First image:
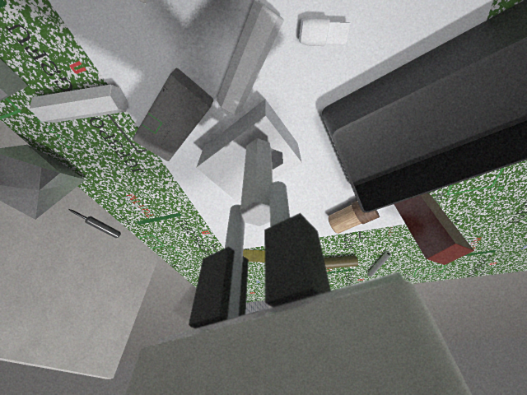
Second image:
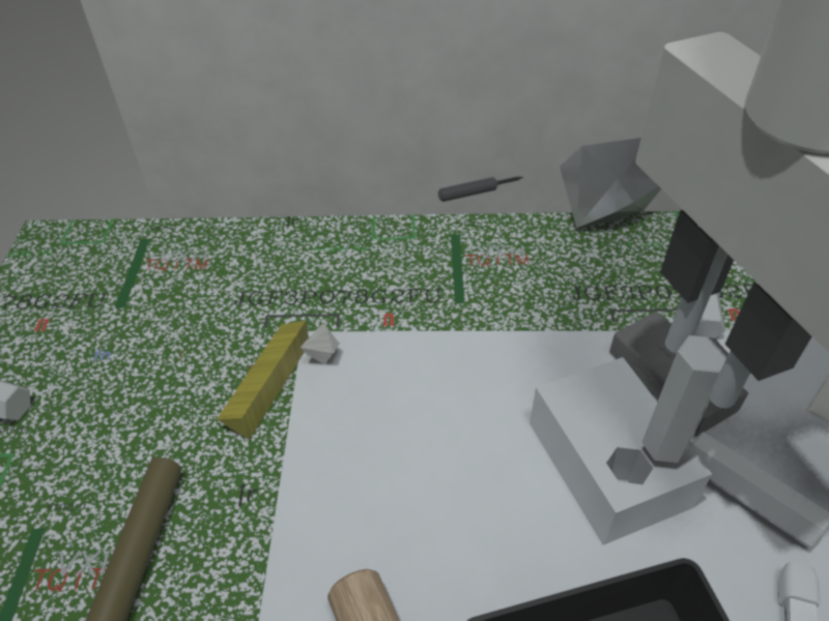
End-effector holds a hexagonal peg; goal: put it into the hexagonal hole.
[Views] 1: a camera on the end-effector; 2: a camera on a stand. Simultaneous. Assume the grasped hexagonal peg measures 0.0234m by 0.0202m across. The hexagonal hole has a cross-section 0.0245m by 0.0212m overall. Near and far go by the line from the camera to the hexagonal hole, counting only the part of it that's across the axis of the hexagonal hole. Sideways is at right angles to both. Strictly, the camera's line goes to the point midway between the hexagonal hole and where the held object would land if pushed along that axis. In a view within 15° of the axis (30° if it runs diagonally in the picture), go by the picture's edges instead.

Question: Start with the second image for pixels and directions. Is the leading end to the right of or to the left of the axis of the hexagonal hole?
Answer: Right
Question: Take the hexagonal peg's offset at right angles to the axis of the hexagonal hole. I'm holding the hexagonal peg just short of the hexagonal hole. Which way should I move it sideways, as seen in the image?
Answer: Left.
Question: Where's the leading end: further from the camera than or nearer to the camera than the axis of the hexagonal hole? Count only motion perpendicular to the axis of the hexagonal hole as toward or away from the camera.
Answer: Further
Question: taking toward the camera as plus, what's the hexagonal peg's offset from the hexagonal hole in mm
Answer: -14.9 mm
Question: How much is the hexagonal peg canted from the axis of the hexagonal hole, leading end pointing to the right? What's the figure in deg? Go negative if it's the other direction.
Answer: 0
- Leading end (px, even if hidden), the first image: (259, 149)
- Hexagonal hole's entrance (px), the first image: (271, 159)
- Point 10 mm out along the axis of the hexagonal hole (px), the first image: (272, 165)
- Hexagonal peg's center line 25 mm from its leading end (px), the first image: (258, 166)
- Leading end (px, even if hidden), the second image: (664, 445)
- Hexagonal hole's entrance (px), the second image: (629, 465)
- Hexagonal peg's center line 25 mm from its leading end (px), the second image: (676, 418)
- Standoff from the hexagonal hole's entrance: 8.1 mm
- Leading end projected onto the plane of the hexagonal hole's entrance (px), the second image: (660, 453)
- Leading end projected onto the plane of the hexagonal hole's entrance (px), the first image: (259, 144)
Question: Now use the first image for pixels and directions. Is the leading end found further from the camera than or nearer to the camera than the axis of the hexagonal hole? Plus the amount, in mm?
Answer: Nearer, 15.5 mm
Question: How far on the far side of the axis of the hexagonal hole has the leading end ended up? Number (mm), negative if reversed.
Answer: -15.5
